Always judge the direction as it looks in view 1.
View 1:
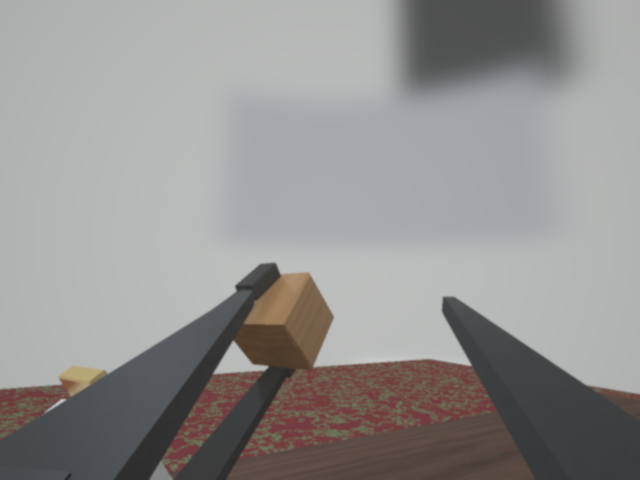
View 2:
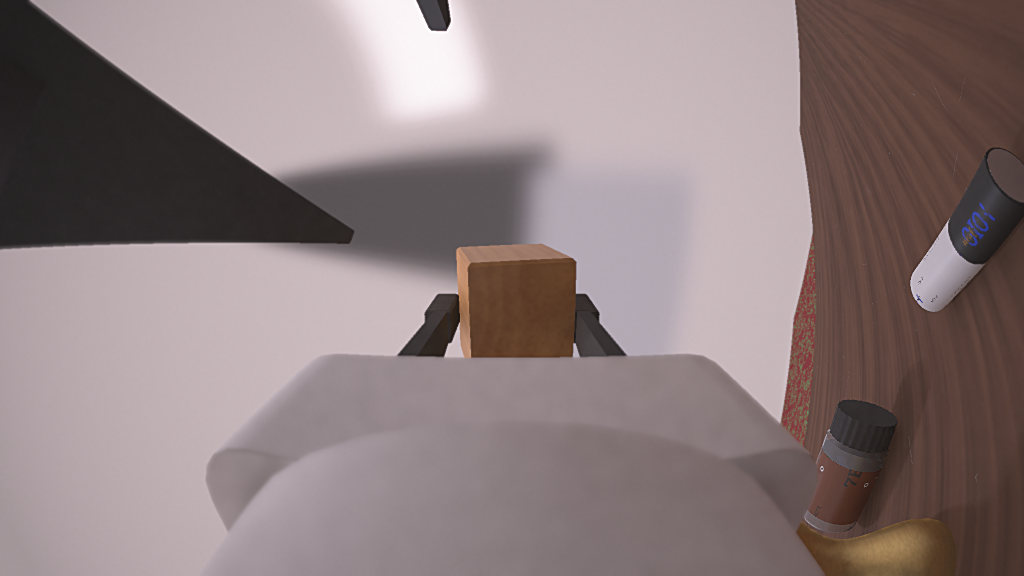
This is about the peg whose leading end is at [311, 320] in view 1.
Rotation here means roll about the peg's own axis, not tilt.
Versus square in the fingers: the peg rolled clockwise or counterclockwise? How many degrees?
Counterclockwise, 13°

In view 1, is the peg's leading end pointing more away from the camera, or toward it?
Toward

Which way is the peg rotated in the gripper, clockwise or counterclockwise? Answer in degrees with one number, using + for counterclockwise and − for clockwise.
13
